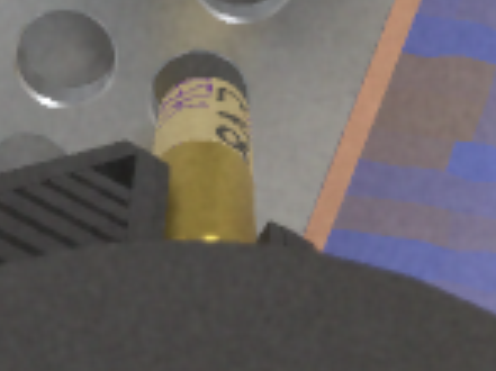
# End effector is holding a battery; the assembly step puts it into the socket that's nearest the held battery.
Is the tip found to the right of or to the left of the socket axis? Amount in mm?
right, 0.9 mm
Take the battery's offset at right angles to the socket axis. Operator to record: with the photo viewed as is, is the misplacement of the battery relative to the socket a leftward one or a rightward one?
Rightward
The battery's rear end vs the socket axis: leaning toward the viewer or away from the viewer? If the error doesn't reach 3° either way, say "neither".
neither
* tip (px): x=204, y=119
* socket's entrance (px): x=199, y=99
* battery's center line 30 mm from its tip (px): x=199, y=210
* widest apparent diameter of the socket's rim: 97 px
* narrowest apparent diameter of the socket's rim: 90 px
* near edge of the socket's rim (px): x=200, y=53
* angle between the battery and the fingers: 0°
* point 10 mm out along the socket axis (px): x=198, y=123
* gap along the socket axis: 7.1 mm
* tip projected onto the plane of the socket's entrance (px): x=204, y=102
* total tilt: 1°
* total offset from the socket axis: 1.0 mm
